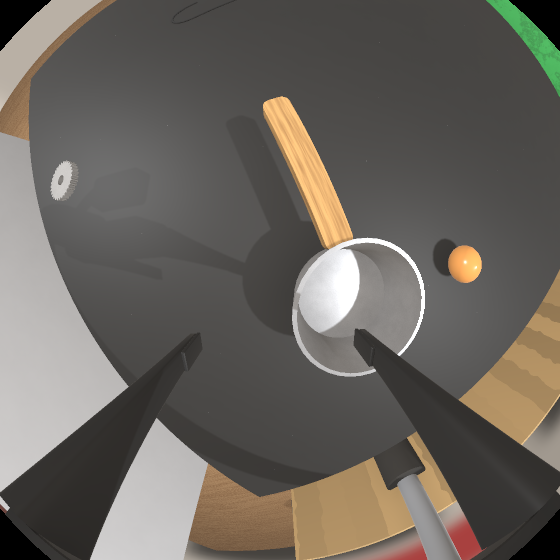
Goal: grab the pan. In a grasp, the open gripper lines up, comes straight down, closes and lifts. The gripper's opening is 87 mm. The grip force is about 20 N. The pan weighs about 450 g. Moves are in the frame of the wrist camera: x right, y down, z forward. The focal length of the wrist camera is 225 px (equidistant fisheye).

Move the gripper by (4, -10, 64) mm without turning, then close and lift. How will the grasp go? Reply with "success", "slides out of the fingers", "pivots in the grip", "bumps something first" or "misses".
success

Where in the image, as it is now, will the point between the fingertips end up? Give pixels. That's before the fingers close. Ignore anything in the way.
(283, 309)
